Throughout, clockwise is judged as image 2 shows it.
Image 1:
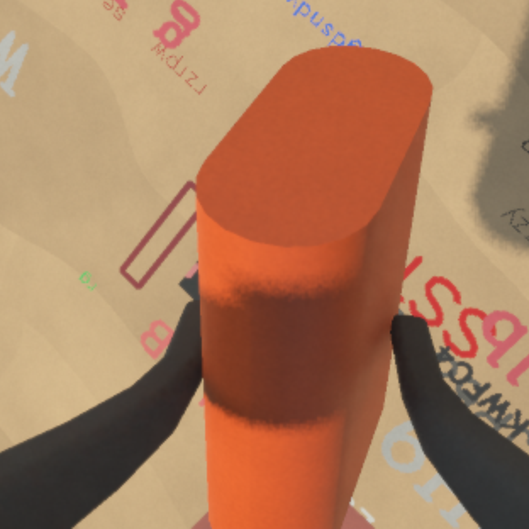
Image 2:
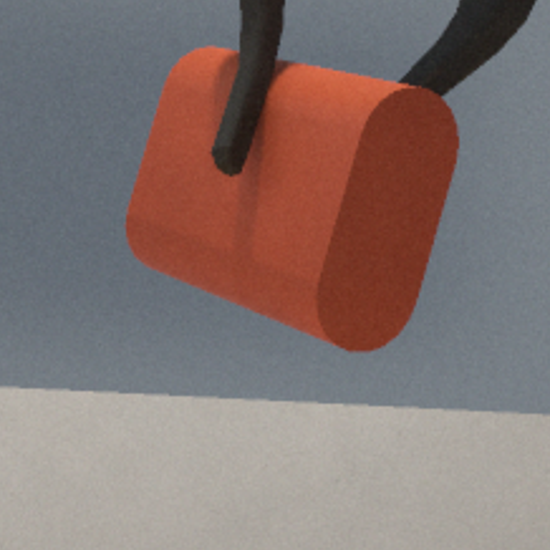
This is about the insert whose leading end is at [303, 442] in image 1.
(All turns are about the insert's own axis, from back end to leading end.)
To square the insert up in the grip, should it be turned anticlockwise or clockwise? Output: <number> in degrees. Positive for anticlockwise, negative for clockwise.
-18
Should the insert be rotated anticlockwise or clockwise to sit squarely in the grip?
clockwise
